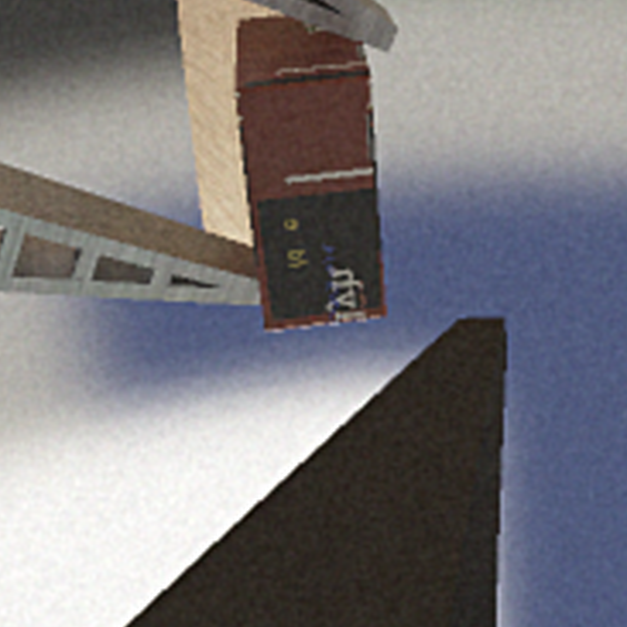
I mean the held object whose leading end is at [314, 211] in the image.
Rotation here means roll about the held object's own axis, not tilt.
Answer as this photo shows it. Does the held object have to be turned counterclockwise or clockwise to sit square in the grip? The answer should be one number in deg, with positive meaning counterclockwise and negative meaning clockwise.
-28
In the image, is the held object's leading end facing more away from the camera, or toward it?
toward
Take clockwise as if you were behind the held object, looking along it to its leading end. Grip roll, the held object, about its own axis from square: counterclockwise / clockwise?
clockwise
